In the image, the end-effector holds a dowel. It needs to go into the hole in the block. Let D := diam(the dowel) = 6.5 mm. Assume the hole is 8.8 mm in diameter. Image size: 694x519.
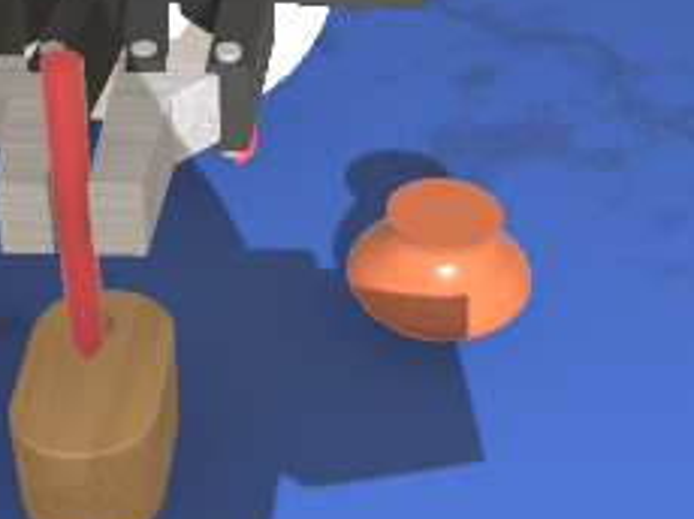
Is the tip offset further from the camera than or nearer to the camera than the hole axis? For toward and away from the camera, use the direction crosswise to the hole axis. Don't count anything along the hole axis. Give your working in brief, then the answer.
Tip at x=89, y=354, hole at x=91, y=324
Gap along the axis ≈ 1.5 mm
Pushed straight in, it lands at x=89, y=360
Its miss has a component of 35.3 px nearer to the camera
Scale that way ≈ 3.57 px/mm
Offset = 35.3 / 3.57 = 9.9 mm
Answer: Nearer
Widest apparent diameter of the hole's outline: 47 px
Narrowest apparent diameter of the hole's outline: 30 px
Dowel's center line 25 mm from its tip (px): x=78, y=245
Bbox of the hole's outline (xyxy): [67, 309, 114, 340]
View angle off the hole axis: 50°
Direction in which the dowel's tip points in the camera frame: [0.01, 0.65, 0.76]
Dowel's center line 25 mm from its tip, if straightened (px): x=76, y=243
